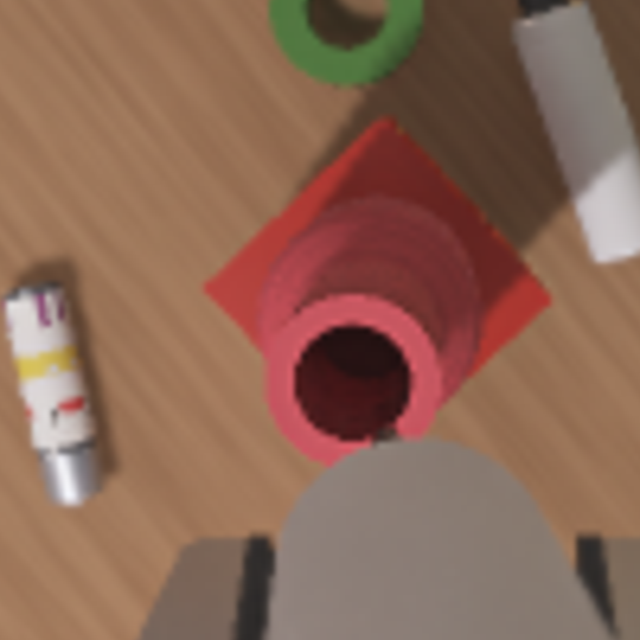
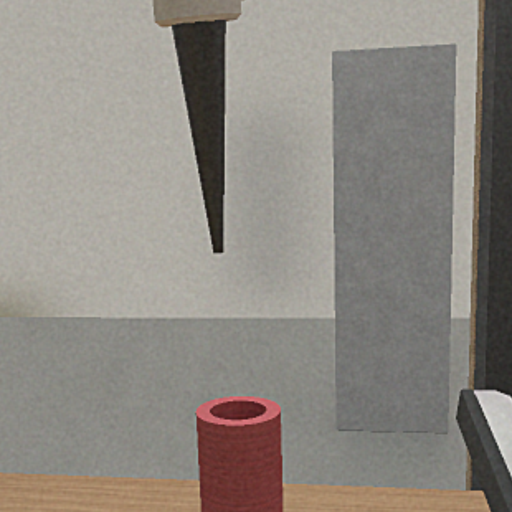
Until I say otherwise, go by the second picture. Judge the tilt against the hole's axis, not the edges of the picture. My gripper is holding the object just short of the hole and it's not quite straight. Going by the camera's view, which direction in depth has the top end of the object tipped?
Toward the camera

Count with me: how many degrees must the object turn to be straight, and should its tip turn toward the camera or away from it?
2 degrees, toward the camera.

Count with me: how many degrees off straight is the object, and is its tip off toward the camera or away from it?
2 degrees, away from the camera.

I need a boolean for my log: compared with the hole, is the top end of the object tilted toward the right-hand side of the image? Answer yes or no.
no

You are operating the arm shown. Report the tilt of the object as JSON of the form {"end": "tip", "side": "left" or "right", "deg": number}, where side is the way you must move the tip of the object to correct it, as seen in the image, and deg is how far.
{"end": "tip", "side": "left", "deg": 2}

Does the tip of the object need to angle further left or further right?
Further left

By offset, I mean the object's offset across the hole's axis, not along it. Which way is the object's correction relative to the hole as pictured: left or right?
Right

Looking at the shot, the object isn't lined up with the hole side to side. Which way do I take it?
Right

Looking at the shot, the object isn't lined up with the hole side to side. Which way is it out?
Left

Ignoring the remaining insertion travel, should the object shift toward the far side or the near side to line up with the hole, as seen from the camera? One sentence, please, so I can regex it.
It should shift toward the far side.
